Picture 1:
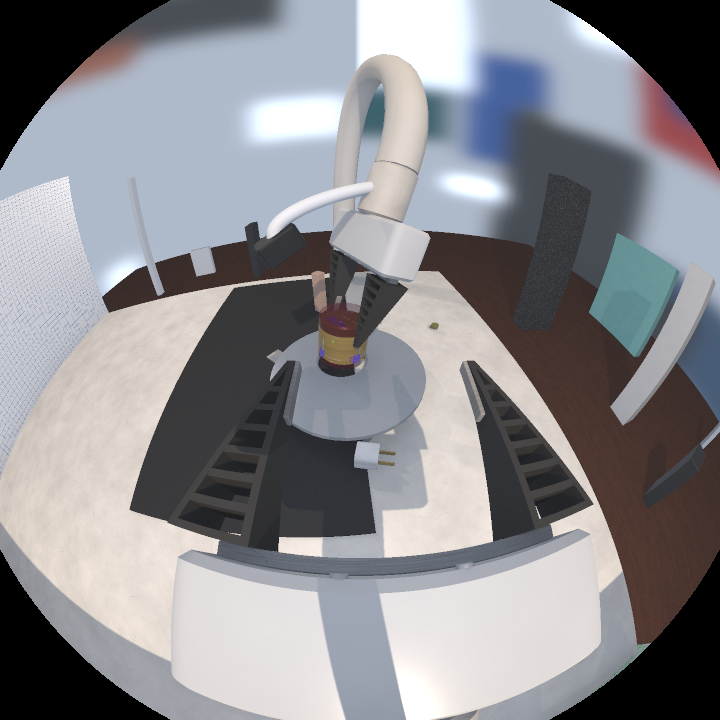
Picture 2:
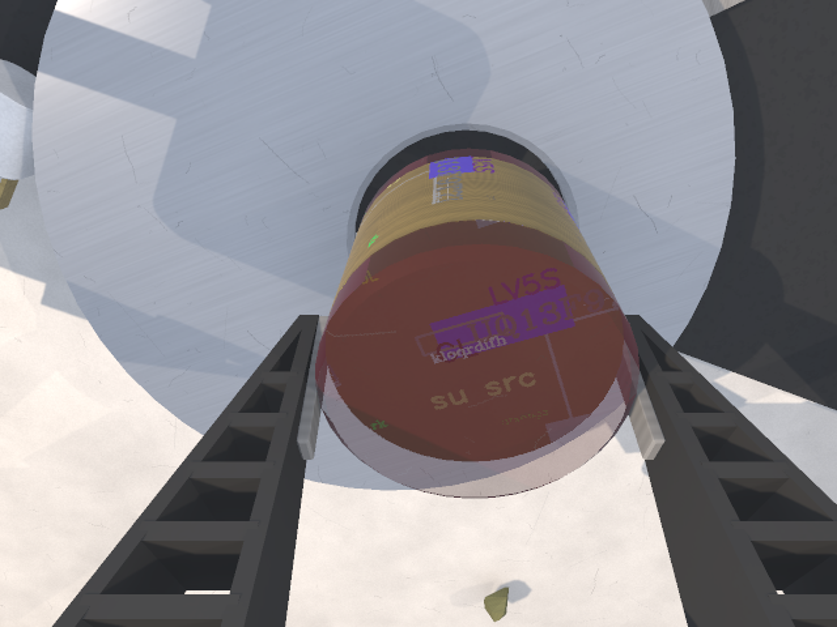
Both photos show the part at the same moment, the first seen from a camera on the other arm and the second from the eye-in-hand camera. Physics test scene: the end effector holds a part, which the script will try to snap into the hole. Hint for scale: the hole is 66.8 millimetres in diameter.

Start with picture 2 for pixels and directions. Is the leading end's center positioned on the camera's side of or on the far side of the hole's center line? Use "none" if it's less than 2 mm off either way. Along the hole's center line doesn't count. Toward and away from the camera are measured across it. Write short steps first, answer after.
Picture 2: leading end at [464, 254], hole at [462, 245]
Picture 1: leading end at [341, 354], hole at [341, 358]
Let g be the gap along the axis, d the offset away from picture 2's camera, and s the offset to the right in picture 2
s ≈ -0.1 mm
In picture 2 it looks 2.9 mm out along the axis: 0.33 g + 0.94 d = 2.9
In picture 1 it looks 5.9 mm out along the axis: 0.76 g + 0.38 d + 0.53 s = 5.9
Solving: g = 7.6 mm, d = 0.4 mm
Answer: none
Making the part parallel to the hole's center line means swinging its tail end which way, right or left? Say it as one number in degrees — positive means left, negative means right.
-4
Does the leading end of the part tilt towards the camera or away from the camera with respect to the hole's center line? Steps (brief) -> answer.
Leading end at [464, 254]
50 mm back along its center line: [471, 356]
If it were straight, that would be at [482, 336]
The difference has a component of 17.3 px away from the camera
At about 4.08 px/mm, that's 17.3 / 4.08 = 4.2 mm
Its tail end leans asin(4.2 / 50) = 5° that way, so its leading end points towards the camera
Answer: towards
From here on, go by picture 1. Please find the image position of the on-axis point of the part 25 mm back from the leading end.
[343, 339]
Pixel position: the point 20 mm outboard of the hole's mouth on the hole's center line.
[341, 347]
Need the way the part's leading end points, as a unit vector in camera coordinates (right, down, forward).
[-0.11, 0.75, 0.65]
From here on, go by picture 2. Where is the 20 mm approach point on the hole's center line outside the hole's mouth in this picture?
[468, 269]
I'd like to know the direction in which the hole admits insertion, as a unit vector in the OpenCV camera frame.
[0.00, -0.44, 0.90]
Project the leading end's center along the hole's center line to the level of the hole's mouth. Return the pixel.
[462, 246]
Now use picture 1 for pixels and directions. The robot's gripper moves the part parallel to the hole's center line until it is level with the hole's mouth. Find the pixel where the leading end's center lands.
[342, 358]
